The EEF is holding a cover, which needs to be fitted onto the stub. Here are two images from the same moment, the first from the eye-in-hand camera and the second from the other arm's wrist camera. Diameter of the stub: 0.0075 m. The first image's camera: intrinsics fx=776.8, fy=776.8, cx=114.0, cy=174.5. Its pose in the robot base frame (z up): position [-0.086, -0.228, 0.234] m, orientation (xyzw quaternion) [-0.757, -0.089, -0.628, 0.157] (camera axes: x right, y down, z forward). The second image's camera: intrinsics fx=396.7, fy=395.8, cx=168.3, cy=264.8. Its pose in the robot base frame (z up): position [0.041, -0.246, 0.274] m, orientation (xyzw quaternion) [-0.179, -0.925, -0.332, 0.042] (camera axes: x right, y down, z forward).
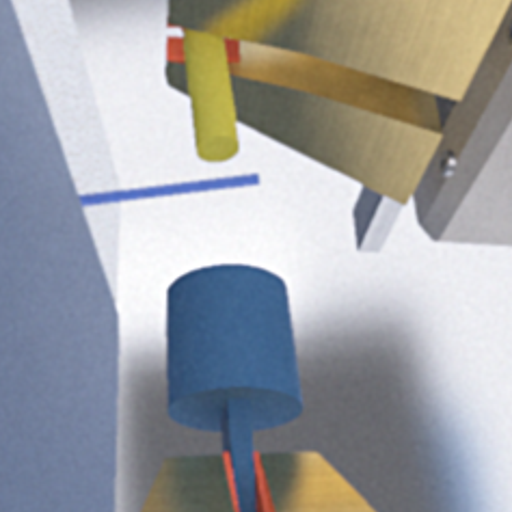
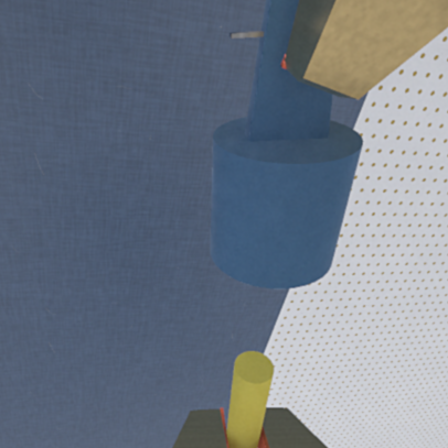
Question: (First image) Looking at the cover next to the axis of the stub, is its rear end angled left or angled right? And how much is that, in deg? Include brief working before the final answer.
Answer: Leading end at [225, 291]
20 mm back along its center line: [236, 427]
If it were straight, that would be at [242, 427]
The difference has a component of 6.5 px left
At about 7.64 px/mm, that's 6.5 / 7.64 = 0.9 mm
Its rear end leans asin(0.9 / 20) = 3° that way, so its leading end points right
Answer: 3° left

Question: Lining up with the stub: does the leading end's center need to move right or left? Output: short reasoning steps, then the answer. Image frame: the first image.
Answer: Leading end at [225, 291], stub at [217, 150]
Gap along the axis ≈ 26.3 mm
Pushed straight on, it lands at [208, 150]
Its miss has a component of 9.6 px left
Scale that way ≈ 6.04 px/mm
Offset = 9.6 / 6.04 = 1.6 mm
Answer: Right

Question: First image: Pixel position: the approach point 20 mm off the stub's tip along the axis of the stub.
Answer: [231, 253]

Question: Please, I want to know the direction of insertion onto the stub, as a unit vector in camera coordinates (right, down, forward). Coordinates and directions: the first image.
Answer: [-0.03, -0.81, 0.59]

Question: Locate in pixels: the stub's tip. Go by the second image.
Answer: [254, 366]

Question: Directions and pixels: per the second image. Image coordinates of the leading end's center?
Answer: [269, 252]

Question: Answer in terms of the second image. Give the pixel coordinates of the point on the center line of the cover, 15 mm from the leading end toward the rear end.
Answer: [282, 157]

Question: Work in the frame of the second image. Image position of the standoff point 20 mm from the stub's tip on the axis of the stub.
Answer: [267, 289]

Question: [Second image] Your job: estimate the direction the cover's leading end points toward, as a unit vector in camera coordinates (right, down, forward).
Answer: [0.04, 0.80, 0.60]

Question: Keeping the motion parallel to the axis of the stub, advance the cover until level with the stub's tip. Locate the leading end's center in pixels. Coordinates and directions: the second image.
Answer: [252, 359]

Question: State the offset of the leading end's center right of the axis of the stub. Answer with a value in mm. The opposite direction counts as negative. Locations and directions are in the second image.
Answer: -0.6
